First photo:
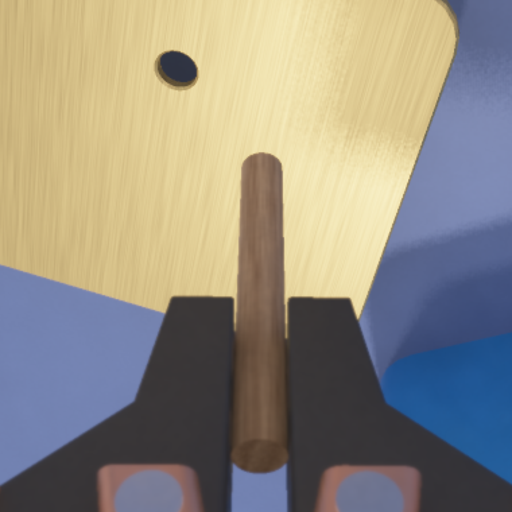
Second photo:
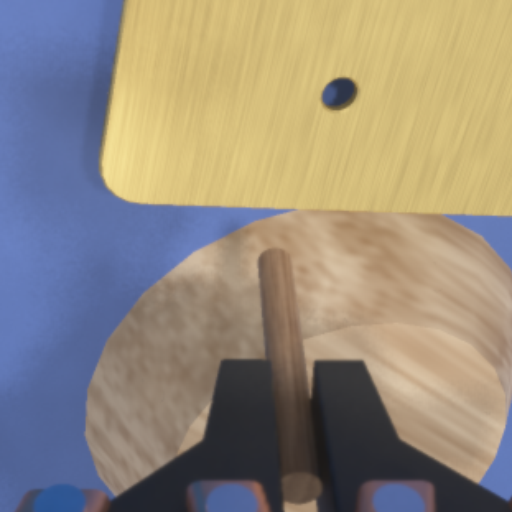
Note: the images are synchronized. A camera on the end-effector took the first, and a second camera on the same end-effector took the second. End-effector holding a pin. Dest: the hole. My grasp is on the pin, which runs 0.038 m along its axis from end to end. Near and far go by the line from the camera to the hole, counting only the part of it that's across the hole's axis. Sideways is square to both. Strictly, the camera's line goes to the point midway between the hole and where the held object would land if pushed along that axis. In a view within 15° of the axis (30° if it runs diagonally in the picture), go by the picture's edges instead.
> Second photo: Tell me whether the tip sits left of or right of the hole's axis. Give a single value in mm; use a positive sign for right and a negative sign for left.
-20.4

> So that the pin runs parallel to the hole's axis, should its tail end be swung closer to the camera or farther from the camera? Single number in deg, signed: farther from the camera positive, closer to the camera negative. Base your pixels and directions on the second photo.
+7

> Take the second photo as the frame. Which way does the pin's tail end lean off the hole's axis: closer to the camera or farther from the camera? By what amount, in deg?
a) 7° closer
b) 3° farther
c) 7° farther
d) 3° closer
a

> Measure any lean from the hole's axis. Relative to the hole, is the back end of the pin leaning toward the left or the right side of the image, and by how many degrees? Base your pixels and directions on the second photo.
Toward the left side, 10 degrees

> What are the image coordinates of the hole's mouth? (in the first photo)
[176, 70]

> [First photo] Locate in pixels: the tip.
[261, 168]

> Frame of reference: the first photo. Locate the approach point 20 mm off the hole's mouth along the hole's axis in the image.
[131, 148]

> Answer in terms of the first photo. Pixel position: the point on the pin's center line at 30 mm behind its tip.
[260, 381]

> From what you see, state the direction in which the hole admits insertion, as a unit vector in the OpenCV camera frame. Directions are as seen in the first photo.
[0.21, -0.57, 0.79]

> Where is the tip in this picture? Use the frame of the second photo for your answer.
[274, 261]

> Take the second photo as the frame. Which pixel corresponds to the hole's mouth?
[340, 95]

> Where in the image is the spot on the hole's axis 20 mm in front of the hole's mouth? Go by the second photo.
[386, 161]

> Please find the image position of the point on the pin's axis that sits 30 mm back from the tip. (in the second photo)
[293, 430]

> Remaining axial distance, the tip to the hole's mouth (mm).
30.1 mm

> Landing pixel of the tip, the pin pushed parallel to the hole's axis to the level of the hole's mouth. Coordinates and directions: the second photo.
[223, 146]

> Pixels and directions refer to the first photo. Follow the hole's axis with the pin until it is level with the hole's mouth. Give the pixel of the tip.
[309, 40]

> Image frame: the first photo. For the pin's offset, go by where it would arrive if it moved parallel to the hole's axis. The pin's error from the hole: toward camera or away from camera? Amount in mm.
Toward camera, 14.0 mm.

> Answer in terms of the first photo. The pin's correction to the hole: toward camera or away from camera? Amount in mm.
Away from camera, 14.0 mm.
